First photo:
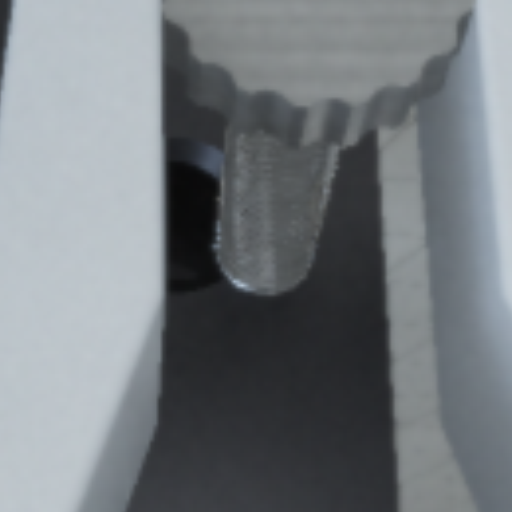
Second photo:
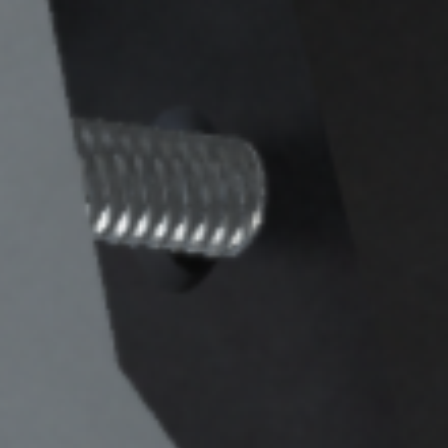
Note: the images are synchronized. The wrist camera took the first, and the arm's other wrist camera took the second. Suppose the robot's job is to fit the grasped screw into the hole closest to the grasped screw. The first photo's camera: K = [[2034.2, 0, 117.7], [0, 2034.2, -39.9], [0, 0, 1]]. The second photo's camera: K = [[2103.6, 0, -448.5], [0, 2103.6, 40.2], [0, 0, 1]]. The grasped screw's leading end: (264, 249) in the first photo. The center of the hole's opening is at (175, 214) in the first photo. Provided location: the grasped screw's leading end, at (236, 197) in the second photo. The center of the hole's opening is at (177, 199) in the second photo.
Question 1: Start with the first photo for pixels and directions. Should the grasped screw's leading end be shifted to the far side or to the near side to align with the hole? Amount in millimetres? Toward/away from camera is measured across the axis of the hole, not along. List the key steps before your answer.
The first photo: tip at (264, 249), hole at (175, 214)
The second photo: tip at (236, 197), hole at (177, 199)
Let g be the gap along the axis, d the offset away from the first photo's camera, and s the offset to the right in the first photo
s ≈ 5.6 mm
In the first photo it looks -1.4 mm out along the axis: 0.32 g + 0.94 d - 0.07 s = -1.4
In the second photo it looks -2.7 mm out along the axis: 0.85 g + 0.14 d - 0.51 s = -2.7
Solving: g = 0.4 mm, d = -1.2 mm
Answer: 1.2 mm to the far side

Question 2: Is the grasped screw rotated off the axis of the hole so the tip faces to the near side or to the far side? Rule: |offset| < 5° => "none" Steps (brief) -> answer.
Tip at (264, 249)
30 mm back along its center line: (305, 12)
If it were straight, that would be at (316, 46)
The difference has a component of 31.9 px to the far side
At about 19.87 px/mm, that's 31.9 / 19.87 = 1.6 mm
Its back end leans asin(1.6 / 30) = 3° that way, so its tip points to the near side
Answer: none
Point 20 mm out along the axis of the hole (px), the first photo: (190, 86)
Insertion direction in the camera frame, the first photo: [-0.01, 0.44, 0.90]
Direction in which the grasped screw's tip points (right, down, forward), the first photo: [0.00, 0.49, 0.87]
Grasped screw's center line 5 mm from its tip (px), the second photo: (144, 186)
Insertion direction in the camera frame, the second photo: [0.96, 0.08, 0.26]
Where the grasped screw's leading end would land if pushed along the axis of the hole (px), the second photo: (241, 197)
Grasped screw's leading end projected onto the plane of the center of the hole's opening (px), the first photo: (264, 250)
